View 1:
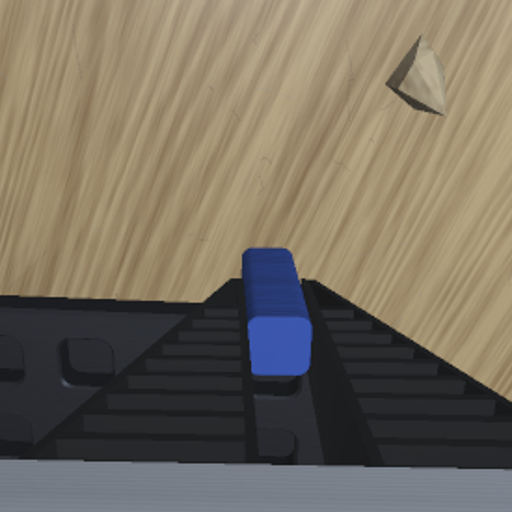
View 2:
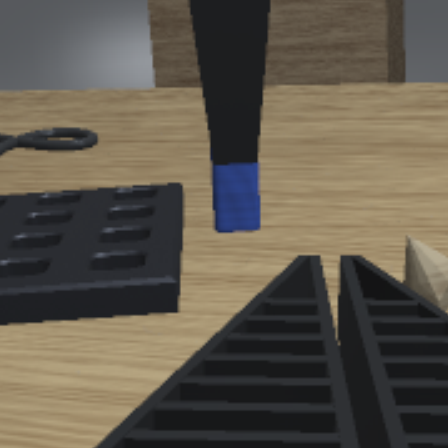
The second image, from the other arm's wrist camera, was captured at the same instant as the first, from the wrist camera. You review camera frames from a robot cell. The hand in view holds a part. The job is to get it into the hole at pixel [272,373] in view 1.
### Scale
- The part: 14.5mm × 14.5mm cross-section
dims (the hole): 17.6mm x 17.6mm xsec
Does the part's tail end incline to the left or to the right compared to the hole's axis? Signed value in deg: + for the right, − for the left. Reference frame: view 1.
3.6
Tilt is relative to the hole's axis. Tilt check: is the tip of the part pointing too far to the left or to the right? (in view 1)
left
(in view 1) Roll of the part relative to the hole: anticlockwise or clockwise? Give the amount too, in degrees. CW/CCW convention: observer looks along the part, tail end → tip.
0.0 degrees
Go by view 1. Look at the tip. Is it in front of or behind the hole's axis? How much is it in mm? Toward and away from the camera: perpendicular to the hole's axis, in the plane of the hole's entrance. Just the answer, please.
in front, 38.6 mm
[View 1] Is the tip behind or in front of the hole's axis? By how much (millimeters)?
in front, 38.6 mm
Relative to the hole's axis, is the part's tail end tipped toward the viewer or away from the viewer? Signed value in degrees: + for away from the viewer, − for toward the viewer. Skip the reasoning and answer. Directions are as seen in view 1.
-1.0
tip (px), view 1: x=266, y=271
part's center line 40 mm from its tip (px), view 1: x=276, y=333
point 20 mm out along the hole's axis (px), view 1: x=272, y=409
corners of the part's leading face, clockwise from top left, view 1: x=241, y=247, x=292, y=247, x=290, y=294, x=241, y=294
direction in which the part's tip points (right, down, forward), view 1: [0.03, -0.34, 0.94]
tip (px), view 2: x=237, y=224
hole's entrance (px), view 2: x=117, y=260
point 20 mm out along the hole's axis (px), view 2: x=111, y=198
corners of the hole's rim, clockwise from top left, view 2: x=92, y=254, x=146, y=250, x=143, y=266, x=86, y=270
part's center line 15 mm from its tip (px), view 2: x=235, y=179
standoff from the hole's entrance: 8.0 mm
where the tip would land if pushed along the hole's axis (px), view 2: x=238, y=248
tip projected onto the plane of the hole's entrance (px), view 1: x=266, y=261
